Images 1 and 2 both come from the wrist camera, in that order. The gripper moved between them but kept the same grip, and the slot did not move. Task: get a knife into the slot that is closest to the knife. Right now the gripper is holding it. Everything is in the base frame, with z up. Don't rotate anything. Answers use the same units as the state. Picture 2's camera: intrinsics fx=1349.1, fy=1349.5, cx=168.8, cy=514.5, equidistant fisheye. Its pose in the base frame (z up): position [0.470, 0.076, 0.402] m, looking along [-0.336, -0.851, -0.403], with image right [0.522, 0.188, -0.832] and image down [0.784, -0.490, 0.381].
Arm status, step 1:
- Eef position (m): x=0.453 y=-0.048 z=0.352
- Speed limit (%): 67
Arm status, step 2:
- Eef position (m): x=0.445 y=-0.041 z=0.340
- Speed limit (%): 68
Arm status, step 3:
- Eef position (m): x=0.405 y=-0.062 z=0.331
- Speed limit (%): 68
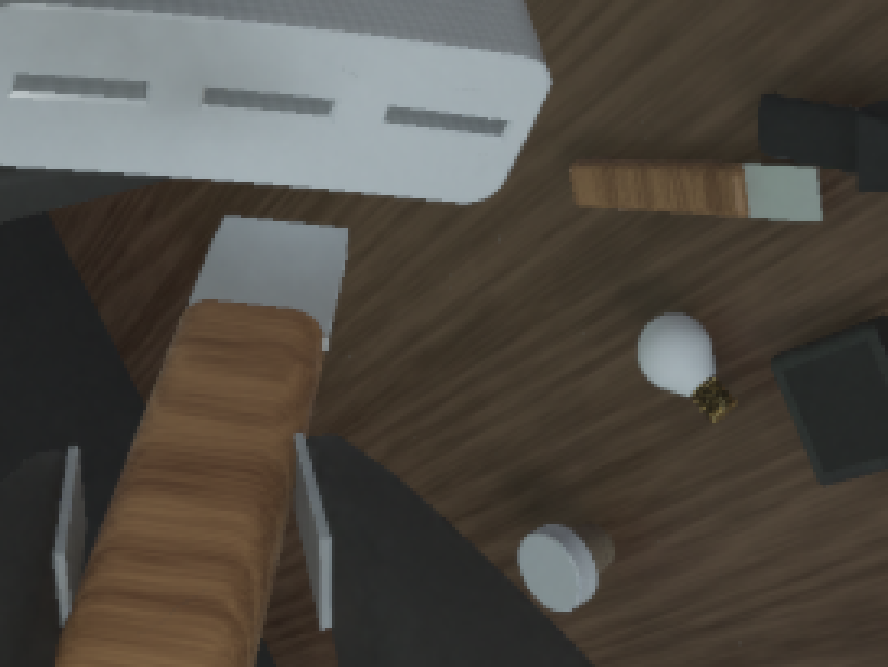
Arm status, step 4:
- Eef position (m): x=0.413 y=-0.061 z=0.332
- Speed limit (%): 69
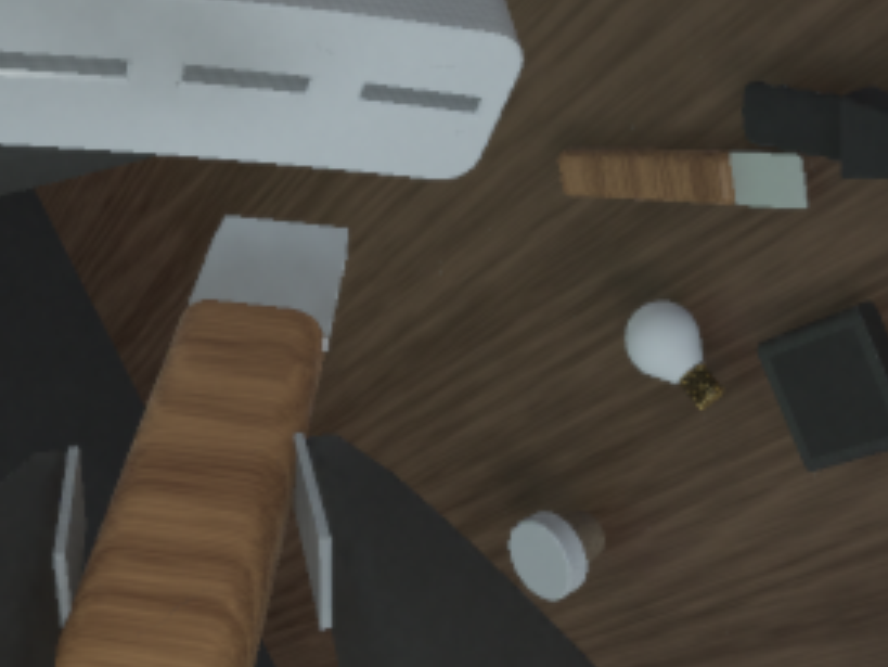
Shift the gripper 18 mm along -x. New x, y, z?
x=0.395 y=-0.061 z=0.332
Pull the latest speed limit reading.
69%
